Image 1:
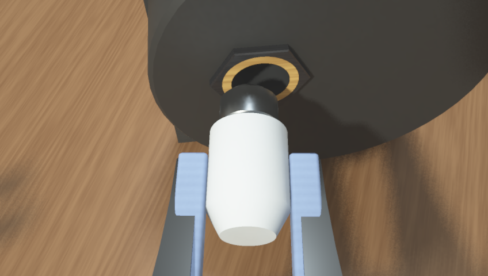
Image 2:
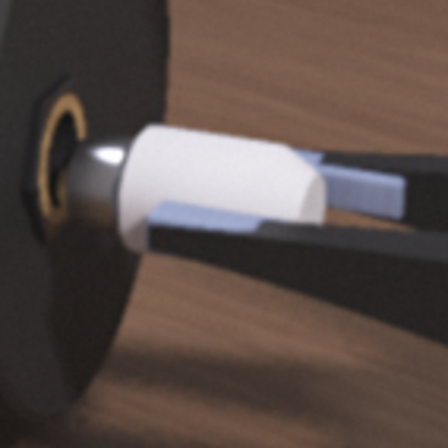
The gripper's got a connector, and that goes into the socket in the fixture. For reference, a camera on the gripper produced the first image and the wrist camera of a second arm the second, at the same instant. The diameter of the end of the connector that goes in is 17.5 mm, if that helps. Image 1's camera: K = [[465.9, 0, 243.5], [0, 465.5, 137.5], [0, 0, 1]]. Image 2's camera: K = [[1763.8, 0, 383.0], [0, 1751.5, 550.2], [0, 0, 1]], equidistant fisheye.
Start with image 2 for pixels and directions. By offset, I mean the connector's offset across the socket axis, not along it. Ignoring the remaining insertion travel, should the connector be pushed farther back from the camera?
Yes.
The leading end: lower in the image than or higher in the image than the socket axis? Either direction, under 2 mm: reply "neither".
Lower
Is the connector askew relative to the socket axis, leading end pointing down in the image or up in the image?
Up
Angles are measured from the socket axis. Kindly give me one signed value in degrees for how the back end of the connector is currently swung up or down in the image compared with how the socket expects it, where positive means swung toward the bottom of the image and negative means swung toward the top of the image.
+3°
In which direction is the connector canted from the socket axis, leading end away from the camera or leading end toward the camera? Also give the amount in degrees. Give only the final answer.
Away, 6 degrees
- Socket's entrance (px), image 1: (260, 82)
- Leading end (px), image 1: (249, 96)
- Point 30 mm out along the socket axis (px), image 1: (273, 168)
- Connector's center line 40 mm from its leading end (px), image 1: (247, 219)
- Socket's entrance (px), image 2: (62, 159)
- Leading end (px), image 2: (73, 177)
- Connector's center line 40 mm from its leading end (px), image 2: (285, 211)
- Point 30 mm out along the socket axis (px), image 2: (223, 176)
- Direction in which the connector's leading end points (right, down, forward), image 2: [-0.96, -0.21, 0.20]
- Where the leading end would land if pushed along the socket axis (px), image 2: (55, 175)
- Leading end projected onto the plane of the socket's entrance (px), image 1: (247, 87)
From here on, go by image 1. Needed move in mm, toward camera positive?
1 mm
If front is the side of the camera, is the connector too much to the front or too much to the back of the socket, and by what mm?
Too much to the back, 1 mm.
